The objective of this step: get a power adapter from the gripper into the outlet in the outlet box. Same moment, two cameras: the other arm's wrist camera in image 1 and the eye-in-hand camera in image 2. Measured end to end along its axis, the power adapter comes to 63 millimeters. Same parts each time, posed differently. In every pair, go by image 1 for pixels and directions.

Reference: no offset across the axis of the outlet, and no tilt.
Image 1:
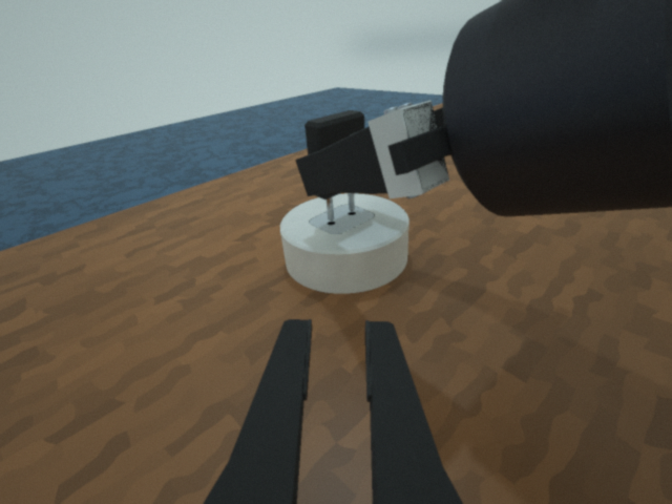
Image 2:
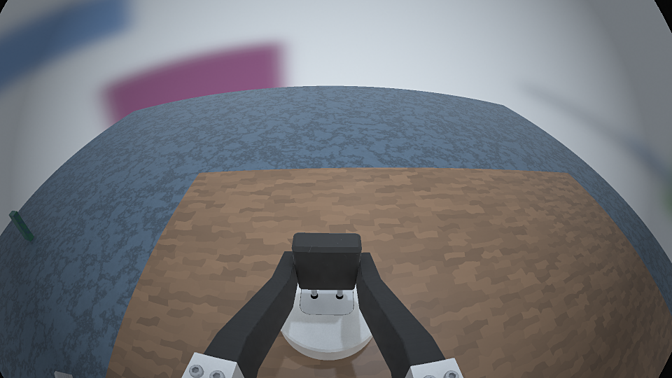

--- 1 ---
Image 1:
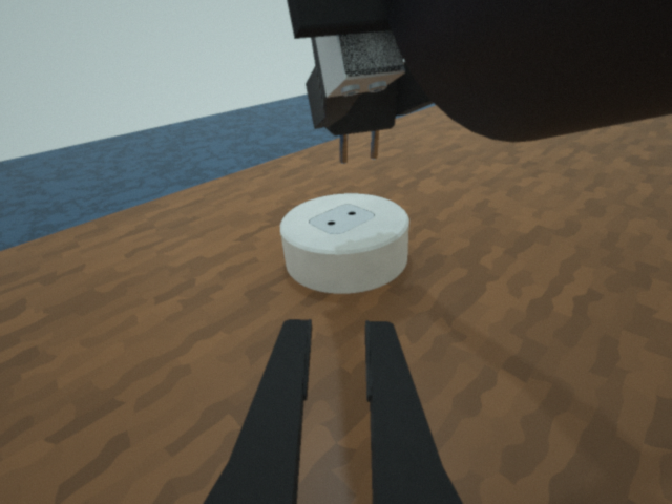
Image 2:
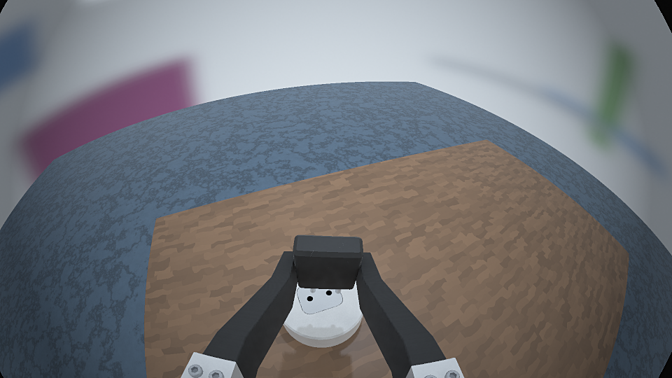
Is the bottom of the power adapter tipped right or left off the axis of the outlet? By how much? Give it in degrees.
Left, 4 deg
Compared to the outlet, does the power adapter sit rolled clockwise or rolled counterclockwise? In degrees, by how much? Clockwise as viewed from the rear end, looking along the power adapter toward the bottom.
Clockwise, 21 deg
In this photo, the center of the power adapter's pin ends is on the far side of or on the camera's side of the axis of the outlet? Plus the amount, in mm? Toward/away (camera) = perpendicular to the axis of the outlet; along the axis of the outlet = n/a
Camera's side, 14.6 mm
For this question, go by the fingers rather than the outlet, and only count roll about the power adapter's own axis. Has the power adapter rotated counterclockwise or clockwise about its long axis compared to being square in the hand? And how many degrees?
0 deg
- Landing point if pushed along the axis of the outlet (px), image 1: [361, 227]

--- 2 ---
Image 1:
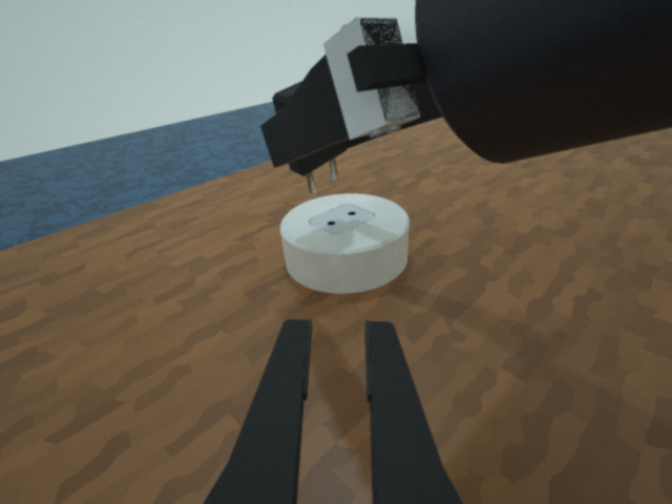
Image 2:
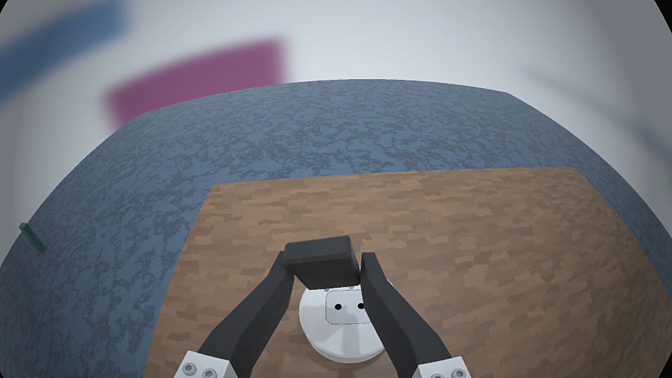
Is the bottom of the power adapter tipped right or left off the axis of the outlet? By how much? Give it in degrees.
Right, 4 deg
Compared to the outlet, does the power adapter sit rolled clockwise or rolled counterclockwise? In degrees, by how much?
0 deg
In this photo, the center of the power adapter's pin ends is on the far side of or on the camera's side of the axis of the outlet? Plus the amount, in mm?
Camera's side, 1.4 mm
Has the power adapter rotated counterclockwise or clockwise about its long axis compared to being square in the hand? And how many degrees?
Counterclockwise, 1 deg
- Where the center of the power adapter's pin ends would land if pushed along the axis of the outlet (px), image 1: [327, 220]

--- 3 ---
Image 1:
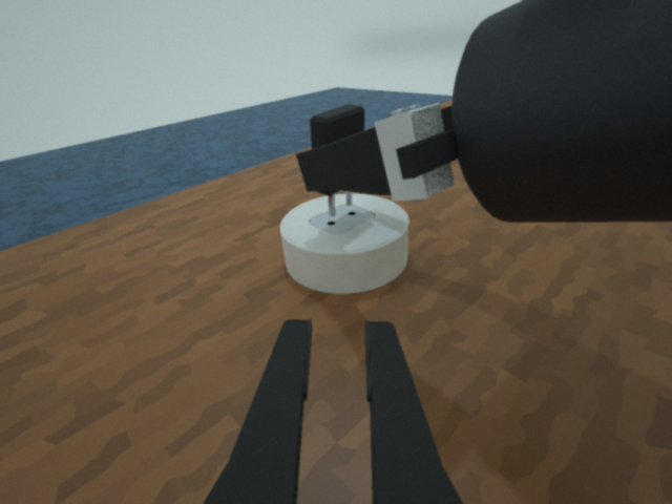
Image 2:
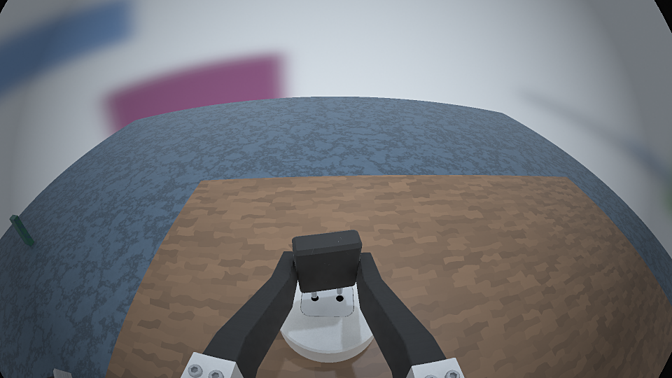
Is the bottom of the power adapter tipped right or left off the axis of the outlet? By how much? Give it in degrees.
Left, 2 deg
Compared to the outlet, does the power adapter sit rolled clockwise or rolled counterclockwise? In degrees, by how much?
Counterclockwise, 11 deg
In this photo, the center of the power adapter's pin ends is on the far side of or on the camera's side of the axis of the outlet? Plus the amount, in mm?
0.0 mm
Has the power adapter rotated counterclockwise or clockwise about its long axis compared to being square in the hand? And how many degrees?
Counterclockwise, 11 deg
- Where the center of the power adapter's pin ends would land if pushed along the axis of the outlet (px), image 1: [341, 218]

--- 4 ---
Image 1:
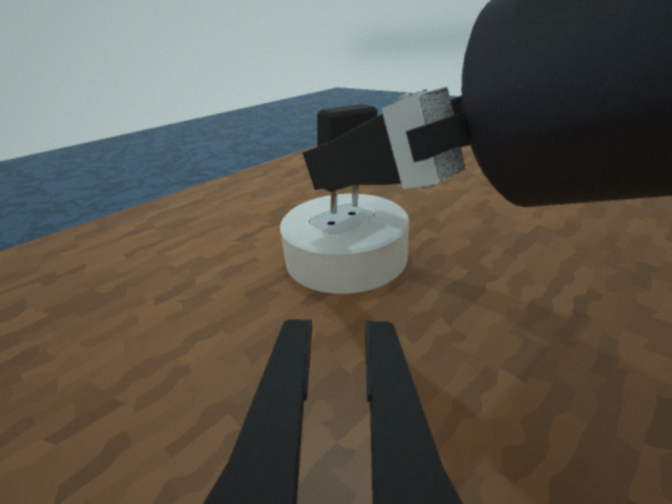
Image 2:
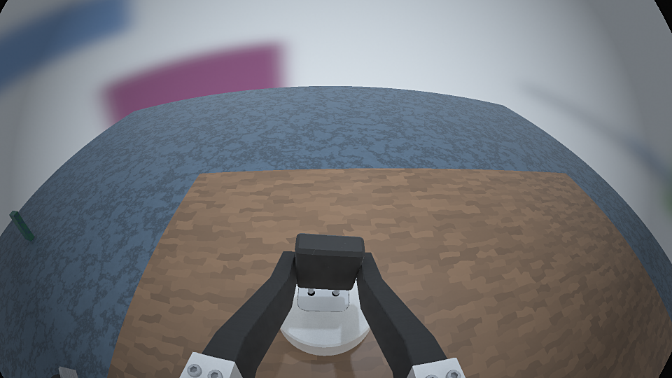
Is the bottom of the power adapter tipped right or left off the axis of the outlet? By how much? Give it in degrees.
Left, 5 deg
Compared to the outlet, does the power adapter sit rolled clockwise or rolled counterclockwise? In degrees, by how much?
0 deg
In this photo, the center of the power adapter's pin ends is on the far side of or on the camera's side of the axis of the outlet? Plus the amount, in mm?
Camera's side, 2.1 mm
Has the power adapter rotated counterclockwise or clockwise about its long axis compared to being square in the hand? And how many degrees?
0 deg
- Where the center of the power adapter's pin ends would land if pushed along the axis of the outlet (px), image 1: [344, 219]
